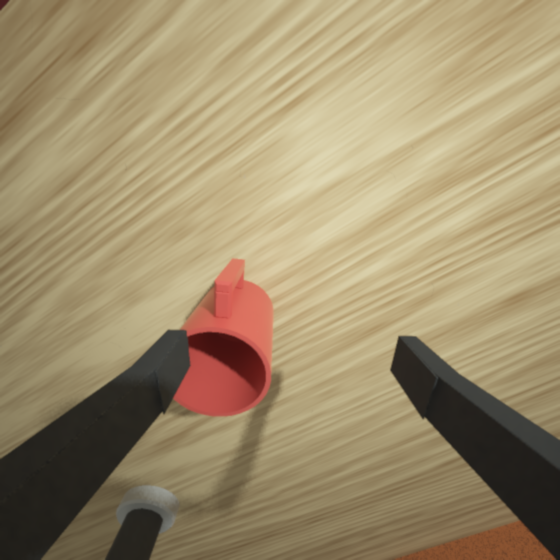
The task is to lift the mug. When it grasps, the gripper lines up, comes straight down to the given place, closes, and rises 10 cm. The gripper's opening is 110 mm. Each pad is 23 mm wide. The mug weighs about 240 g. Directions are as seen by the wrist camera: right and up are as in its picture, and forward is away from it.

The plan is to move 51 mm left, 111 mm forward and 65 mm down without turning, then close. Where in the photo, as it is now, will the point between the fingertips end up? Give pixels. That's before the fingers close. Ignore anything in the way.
(237, 379)

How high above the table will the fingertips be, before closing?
42 mm

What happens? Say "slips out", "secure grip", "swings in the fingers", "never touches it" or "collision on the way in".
never touches it

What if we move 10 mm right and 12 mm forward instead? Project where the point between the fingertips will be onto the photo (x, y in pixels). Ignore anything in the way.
(308, 344)

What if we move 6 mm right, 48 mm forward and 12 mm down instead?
(296, 346)

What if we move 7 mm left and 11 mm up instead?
(278, 330)

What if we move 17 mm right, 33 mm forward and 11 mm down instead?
(314, 351)

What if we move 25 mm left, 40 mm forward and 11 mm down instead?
(254, 347)

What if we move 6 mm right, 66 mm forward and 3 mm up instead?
(294, 321)

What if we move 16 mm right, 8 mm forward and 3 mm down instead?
(319, 351)

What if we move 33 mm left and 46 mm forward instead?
(243, 331)
